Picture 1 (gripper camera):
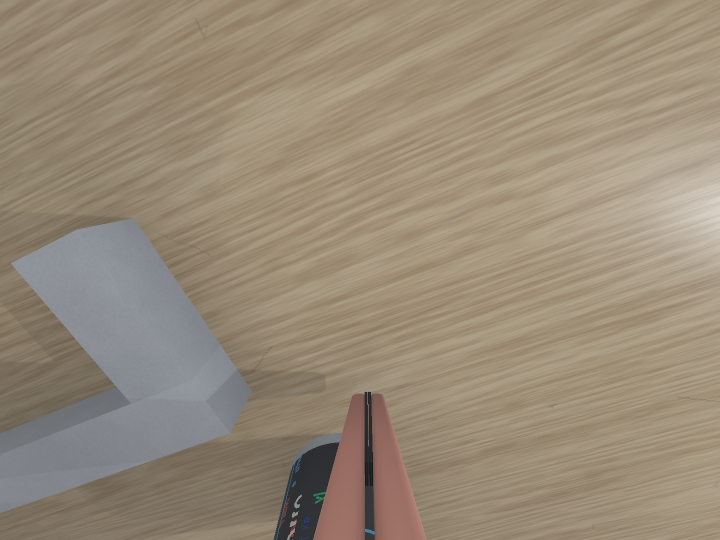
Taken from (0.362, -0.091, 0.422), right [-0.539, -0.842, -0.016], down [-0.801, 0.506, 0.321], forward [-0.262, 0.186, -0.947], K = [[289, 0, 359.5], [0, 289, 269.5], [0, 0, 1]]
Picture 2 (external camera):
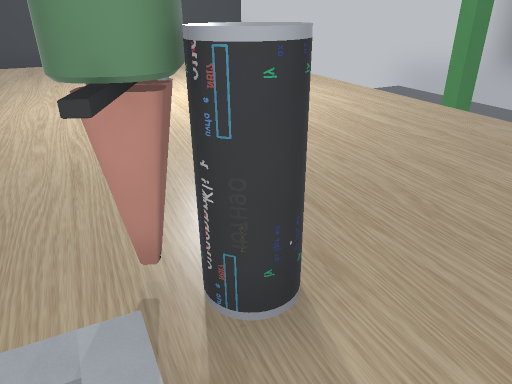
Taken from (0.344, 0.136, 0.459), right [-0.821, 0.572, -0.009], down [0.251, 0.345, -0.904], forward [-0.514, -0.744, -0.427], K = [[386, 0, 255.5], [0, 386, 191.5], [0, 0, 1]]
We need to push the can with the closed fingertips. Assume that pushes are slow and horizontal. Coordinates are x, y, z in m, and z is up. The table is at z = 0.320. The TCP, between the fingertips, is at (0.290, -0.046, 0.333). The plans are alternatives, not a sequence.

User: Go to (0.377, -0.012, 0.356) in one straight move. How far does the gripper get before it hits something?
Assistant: All the way

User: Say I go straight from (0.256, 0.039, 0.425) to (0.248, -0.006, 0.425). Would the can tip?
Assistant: Yes

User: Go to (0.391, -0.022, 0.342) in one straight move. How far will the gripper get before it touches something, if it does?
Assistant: All the way
